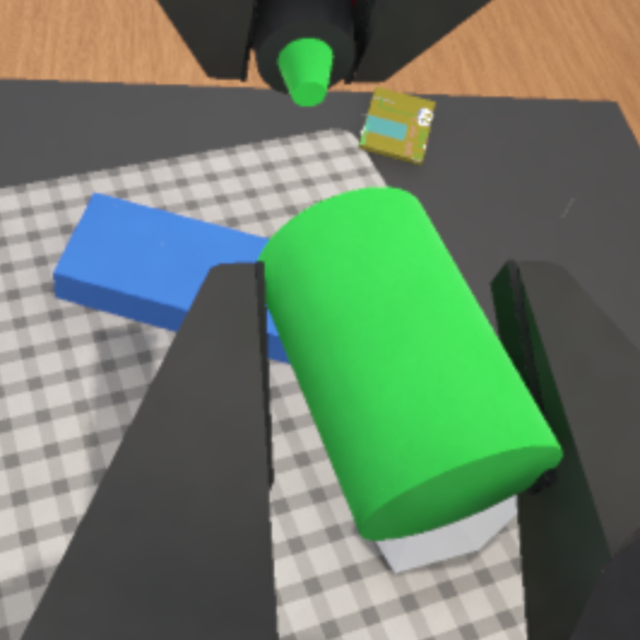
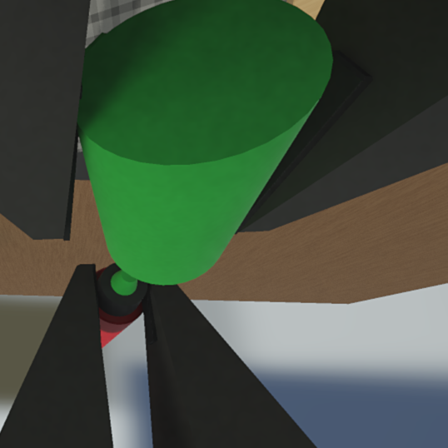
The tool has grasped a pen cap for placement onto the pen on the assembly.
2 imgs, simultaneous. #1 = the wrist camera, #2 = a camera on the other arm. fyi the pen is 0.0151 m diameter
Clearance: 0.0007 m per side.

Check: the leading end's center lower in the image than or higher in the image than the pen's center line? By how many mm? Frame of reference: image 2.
lower, 2.3 mm
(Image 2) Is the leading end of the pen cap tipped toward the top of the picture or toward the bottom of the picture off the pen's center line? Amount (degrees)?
up, 2°
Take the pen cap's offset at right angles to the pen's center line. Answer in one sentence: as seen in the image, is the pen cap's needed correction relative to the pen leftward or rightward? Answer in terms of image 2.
Its needed correction is rightward.
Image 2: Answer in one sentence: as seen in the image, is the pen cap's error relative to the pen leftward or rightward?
Its error is leftward.
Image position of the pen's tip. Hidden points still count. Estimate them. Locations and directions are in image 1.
(309, 94)
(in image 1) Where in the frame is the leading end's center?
(338, 246)
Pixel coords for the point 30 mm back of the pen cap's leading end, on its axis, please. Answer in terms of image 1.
(456, 489)
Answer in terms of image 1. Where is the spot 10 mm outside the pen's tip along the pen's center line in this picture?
(315, 150)
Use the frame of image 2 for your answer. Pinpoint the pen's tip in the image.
(129, 274)
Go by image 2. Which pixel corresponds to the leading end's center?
(162, 231)
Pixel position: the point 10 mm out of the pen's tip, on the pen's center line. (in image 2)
(139, 258)
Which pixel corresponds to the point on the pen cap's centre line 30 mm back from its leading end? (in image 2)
(183, 77)
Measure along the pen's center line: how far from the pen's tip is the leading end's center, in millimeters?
26.5 mm
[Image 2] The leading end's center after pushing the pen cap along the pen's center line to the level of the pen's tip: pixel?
(127, 282)
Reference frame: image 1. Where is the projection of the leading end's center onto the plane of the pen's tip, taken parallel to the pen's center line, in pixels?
(318, 82)
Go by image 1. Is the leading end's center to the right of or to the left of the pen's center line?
right
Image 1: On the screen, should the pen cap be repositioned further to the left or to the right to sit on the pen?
It should be repositioned further to the left.
